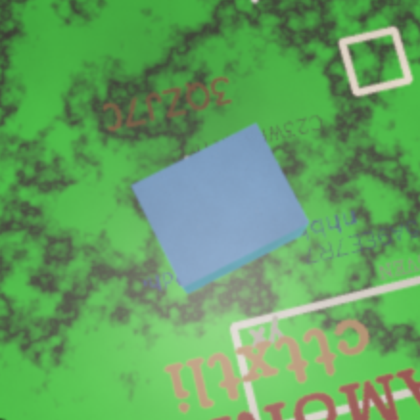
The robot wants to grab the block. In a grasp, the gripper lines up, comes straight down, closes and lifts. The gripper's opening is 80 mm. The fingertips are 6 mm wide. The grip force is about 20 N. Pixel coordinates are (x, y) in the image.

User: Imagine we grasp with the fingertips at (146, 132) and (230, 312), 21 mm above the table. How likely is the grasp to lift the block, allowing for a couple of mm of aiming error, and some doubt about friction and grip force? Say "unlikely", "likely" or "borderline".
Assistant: likely
